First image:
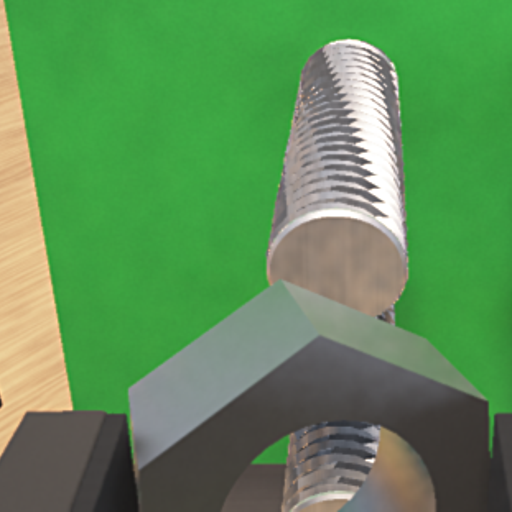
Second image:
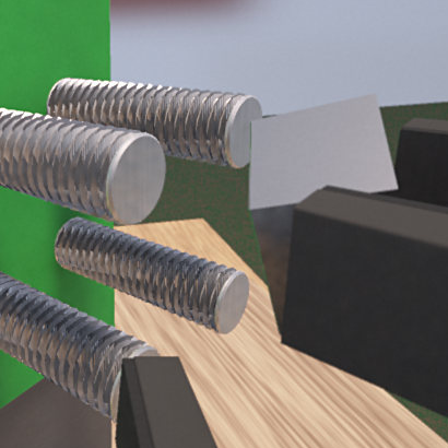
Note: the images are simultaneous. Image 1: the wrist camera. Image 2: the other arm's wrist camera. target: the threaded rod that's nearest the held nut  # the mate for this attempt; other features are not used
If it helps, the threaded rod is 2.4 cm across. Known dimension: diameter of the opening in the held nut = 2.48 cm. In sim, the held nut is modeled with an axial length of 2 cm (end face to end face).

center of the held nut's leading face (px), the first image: (288, 443)
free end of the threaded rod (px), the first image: (336, 272)
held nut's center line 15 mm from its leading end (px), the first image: (317, 503)
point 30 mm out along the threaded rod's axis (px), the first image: (328, 402)
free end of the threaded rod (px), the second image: (140, 180)
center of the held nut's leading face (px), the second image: (276, 232)
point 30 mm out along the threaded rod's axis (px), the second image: (260, 209)
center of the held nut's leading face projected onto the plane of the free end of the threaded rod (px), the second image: (128, 192)
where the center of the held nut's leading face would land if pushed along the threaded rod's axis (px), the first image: (307, 281)
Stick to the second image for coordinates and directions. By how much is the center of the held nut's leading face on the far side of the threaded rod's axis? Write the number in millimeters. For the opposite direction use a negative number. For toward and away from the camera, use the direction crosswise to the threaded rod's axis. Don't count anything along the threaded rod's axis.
-3.7
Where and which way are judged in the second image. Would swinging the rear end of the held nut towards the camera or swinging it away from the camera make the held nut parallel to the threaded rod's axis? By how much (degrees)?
towards, 9.7 degrees
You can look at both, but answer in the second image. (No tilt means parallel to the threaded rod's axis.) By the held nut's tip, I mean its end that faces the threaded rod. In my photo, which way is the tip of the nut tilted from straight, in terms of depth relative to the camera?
Toward the camera
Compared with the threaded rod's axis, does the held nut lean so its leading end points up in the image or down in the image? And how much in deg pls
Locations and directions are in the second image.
down, 22.7 degrees
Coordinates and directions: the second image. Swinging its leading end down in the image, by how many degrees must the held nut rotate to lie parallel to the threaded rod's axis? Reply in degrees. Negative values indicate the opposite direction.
-22.7
